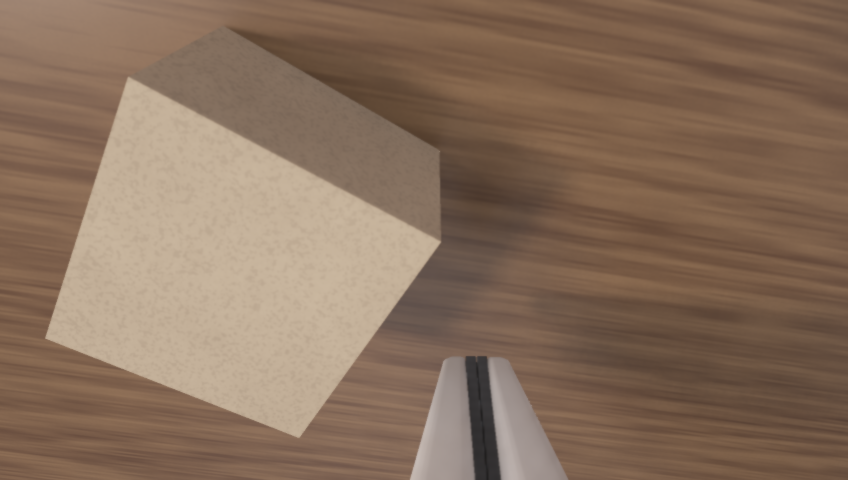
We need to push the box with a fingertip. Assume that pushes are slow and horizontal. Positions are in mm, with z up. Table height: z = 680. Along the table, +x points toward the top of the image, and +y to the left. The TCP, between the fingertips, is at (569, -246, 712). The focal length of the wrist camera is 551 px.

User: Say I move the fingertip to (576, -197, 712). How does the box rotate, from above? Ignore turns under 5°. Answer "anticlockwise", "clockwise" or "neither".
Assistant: clockwise
